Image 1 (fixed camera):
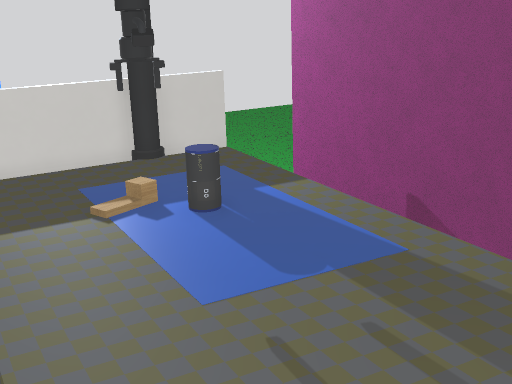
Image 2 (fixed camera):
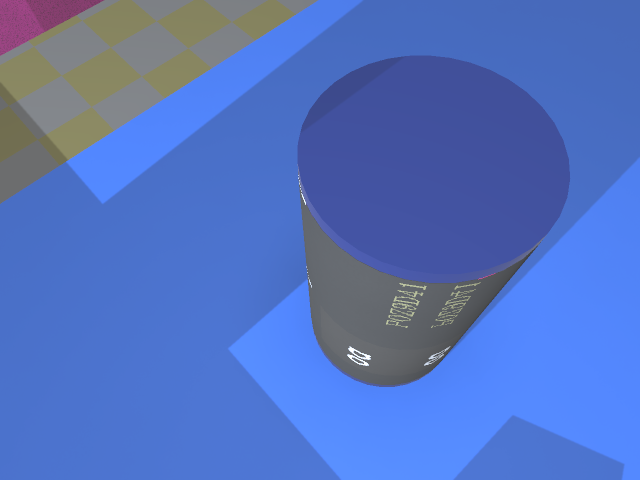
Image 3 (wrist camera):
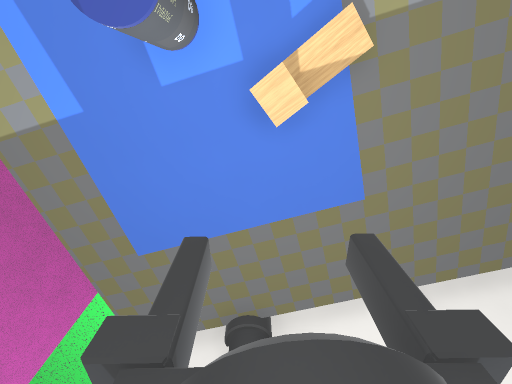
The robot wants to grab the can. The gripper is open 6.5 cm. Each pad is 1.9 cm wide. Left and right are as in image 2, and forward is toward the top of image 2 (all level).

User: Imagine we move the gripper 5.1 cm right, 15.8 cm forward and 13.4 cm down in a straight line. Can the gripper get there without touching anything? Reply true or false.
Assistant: false
